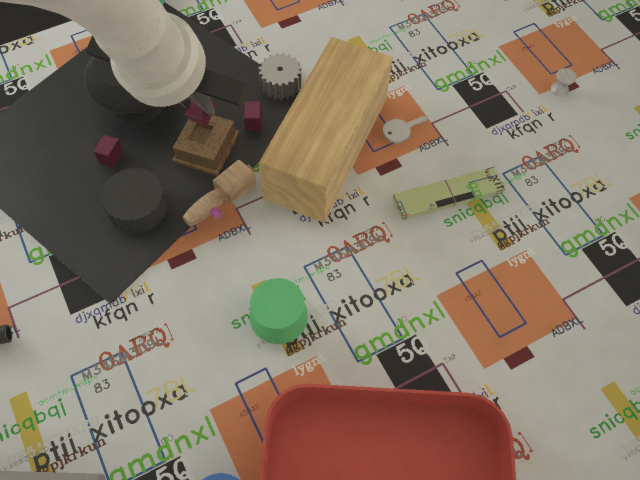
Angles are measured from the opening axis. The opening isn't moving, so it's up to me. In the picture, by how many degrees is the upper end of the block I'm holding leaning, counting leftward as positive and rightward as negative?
11°
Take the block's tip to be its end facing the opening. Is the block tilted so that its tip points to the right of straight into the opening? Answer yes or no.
yes
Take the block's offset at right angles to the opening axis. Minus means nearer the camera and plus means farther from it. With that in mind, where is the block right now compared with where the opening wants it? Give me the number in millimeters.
-5.2 mm
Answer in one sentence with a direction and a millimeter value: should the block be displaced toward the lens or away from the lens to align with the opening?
It should be displaced 5.2 mm away from the lens.
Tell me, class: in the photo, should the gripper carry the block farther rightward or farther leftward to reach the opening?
It should carry it farther leftward.
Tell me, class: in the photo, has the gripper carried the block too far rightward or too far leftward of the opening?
It has carried it too far rightward.
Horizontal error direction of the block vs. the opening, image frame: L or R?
R
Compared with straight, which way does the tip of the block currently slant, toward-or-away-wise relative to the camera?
Away from the camera
